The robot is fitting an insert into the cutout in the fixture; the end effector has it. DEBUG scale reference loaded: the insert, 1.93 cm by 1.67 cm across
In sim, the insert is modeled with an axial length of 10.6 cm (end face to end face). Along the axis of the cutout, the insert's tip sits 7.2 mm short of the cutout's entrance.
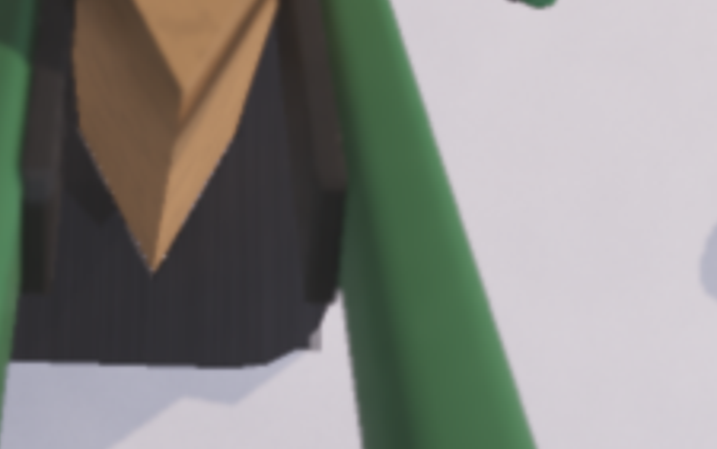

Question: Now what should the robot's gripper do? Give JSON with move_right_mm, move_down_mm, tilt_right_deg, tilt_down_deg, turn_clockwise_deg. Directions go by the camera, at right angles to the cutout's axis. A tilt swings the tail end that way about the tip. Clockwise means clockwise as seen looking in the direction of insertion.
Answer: {"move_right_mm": 0.0, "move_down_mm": 0.0, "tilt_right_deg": -2, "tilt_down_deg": 8, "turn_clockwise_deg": 0}
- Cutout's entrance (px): x=156, y=178
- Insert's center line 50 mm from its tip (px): x=166, y=94
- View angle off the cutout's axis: 1 degree
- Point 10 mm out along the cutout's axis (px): x=155, y=177
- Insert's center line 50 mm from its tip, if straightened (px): x=149, y=171
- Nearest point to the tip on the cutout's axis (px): x=155, y=177
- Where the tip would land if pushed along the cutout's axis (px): x=156, y=178
